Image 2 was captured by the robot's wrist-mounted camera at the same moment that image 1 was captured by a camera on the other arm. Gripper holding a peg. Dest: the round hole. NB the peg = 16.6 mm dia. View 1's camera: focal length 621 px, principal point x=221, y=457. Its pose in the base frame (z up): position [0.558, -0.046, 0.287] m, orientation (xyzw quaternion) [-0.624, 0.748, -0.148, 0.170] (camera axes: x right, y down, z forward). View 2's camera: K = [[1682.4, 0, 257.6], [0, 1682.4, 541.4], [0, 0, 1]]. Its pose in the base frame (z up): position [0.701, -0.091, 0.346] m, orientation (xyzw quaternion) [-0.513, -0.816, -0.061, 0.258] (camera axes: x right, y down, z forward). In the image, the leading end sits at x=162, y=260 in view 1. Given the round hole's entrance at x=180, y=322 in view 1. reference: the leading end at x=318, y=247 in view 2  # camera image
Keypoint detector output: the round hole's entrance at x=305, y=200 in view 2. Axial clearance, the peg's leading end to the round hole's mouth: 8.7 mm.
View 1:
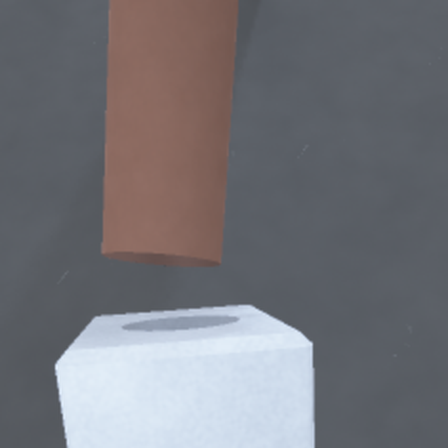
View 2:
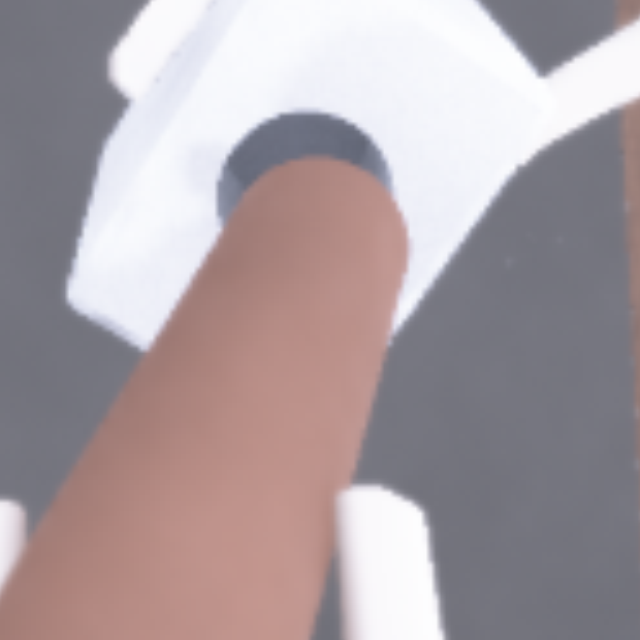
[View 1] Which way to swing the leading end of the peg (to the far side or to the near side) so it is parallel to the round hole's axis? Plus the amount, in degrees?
6 degrees to the far side
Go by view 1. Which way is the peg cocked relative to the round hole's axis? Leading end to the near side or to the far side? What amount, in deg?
6 degrees to the near side
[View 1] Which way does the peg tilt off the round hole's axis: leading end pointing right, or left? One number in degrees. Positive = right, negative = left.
-8
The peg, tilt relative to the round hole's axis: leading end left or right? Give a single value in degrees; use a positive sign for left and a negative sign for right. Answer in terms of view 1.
+8
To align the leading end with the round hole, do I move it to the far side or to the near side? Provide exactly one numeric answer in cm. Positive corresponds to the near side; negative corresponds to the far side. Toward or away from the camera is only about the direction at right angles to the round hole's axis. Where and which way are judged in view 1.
+0.11
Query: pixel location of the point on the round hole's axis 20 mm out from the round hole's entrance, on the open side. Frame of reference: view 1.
x=167, y=169
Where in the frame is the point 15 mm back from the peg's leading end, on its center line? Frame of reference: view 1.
x=167, y=144
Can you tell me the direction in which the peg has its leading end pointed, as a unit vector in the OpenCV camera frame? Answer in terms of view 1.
[-0.07, 0.98, 0.21]
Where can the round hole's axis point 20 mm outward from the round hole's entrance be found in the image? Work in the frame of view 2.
x=315, y=264
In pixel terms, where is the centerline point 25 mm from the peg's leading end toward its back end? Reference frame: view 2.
x=277, y=343
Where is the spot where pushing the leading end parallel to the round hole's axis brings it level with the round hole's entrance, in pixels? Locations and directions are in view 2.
x=314, y=221
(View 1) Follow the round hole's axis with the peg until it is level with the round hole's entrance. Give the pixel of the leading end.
x=167, y=322
